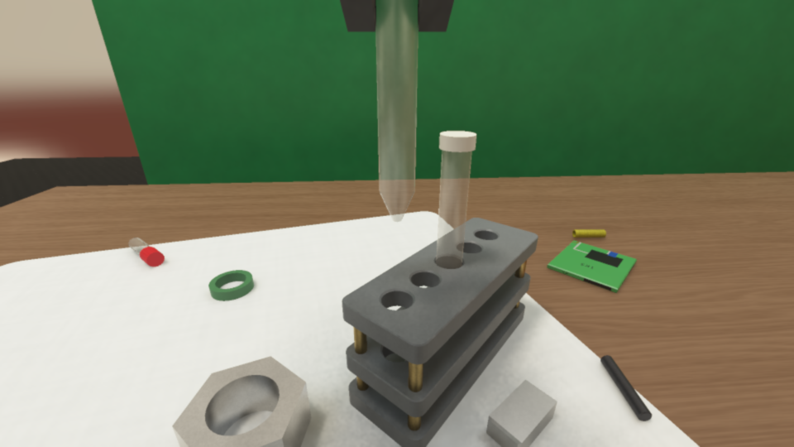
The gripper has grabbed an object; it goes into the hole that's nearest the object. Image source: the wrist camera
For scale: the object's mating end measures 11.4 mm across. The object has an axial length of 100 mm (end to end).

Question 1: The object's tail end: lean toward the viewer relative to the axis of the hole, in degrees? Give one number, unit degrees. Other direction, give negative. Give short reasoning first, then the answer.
If it were straight, the object would be seen about 67° from end-on
It's seen about 67° from end-on
Its tail end leans 67 - 67 = 0°
=> 0
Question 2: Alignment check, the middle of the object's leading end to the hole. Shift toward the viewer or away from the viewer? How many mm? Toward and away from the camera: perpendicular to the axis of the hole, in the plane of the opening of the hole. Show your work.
Leading end at [397, 220], hole at [397, 298]
Gap along the axis ≈ 31.6 mm
Pushed straight in, it lands at [397, 298]
Its miss has a component of 0.0 px away from the viewer
Scale that way ≈ 1.64 px/mm
Offset = 0.0 / 1.64 = 0.0 mm
=> 0.0 mm
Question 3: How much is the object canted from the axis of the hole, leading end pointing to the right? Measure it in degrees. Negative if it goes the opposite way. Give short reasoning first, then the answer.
Leading end at [397, 220]
50 mm back along its center line: [397, 52]
If it were straight, that would be at [397, 52]
The difference has a component of 0.2 px to the left
At about 3.66 px/mm, that's 0.2 / 3.66 = 0.1 mm
Its tail end leans asin(0.1 / 50) = 0° that way
=> 0
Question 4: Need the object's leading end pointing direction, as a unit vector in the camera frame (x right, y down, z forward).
[0.00, 0.91, 0.41]
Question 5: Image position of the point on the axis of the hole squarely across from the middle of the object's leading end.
[397, 220]
